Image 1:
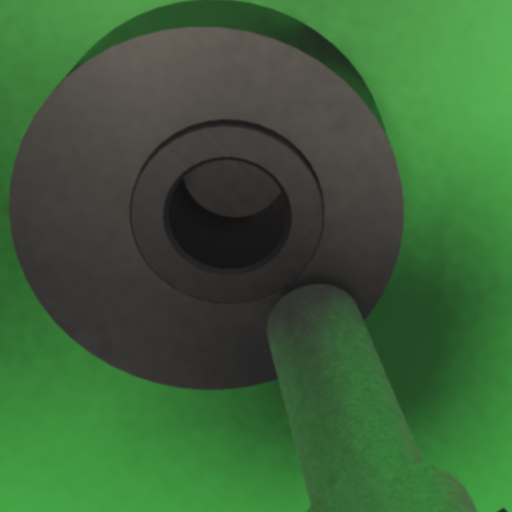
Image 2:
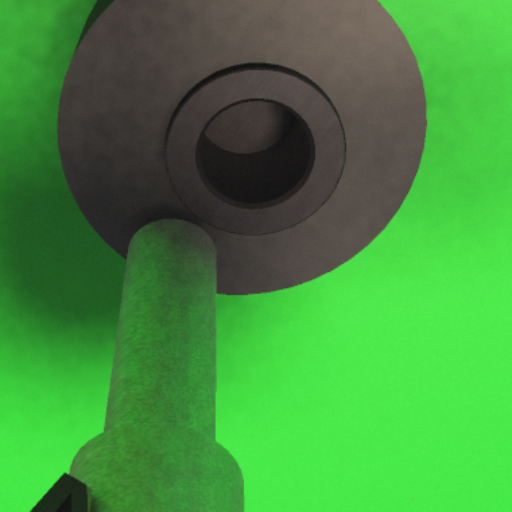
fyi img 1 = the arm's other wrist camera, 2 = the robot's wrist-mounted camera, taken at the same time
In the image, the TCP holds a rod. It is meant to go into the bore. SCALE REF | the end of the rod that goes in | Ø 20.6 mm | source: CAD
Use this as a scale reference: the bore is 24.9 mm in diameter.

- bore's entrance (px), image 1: (228,217)
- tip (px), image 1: (313,325)
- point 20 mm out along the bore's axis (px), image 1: (222,255)
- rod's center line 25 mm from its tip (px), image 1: (336,393)
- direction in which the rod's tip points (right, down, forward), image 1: [-0.25, -0.41, 0.88]
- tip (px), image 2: (172,254)
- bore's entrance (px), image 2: (255,155)
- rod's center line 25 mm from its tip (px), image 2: (166,328)
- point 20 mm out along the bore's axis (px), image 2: (262,191)
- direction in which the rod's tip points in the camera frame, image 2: [0.06, -0.54, 0.84]
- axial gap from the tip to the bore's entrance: 3.4 mm
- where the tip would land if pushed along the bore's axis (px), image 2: (172,248)
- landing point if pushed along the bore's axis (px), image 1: (313,318)
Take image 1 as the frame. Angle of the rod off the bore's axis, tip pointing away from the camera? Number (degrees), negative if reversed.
-4.3
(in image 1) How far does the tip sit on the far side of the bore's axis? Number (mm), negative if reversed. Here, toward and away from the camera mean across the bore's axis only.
23.5
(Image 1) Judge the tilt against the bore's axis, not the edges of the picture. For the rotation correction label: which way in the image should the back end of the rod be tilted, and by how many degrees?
Left, 8.7°
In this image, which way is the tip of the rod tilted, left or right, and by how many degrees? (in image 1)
Left, 8.7 degrees
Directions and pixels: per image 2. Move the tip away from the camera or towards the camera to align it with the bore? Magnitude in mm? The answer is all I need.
21.8 mm towards
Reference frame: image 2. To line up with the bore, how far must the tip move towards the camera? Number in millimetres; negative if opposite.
21.8
